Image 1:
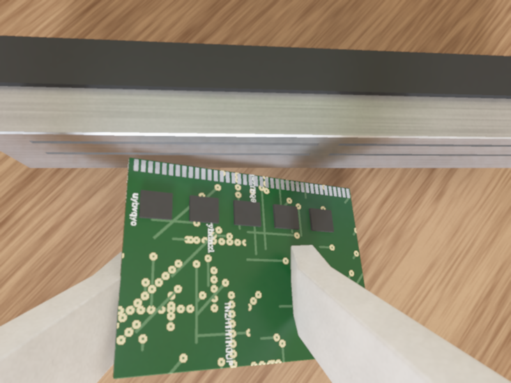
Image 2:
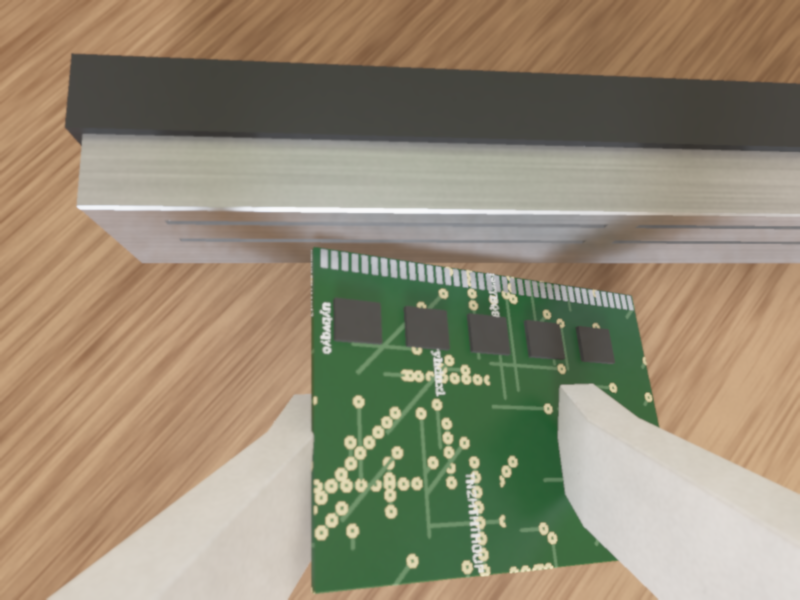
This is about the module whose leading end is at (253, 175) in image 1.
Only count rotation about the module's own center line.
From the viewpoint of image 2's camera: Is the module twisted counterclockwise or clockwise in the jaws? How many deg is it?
Clockwise, 25 degrees
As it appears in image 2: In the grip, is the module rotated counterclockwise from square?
No
